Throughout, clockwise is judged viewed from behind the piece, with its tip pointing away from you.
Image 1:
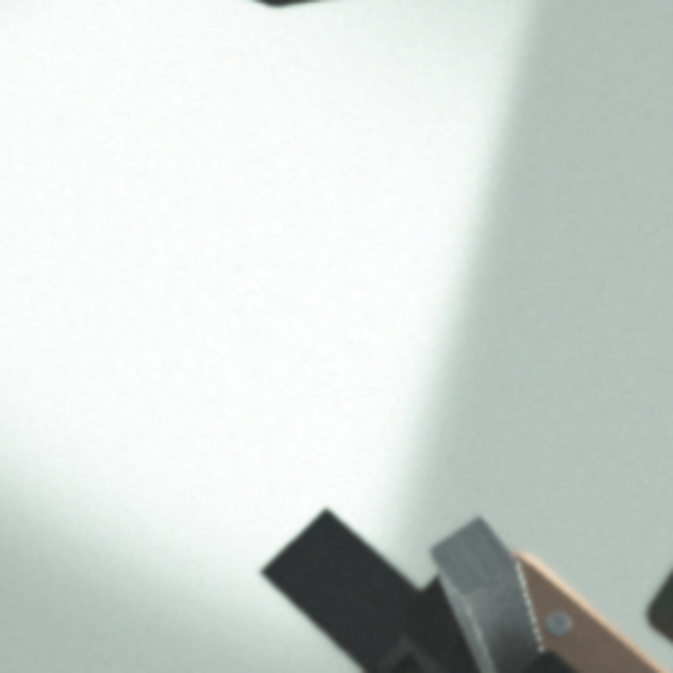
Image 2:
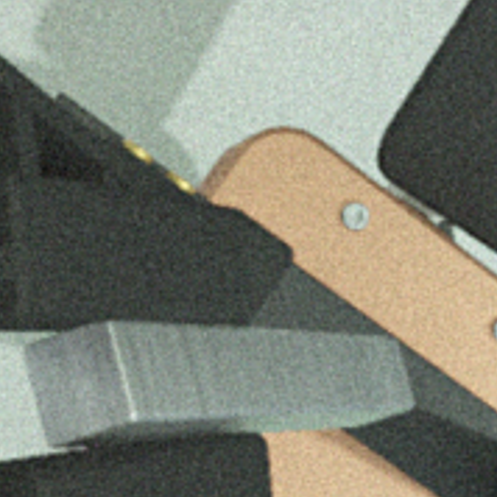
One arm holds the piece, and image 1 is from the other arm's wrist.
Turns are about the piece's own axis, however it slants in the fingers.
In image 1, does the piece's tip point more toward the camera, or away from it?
Toward
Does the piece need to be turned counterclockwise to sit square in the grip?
No
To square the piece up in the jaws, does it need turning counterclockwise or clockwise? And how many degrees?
13° clockwise
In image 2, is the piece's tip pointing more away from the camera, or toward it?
Away
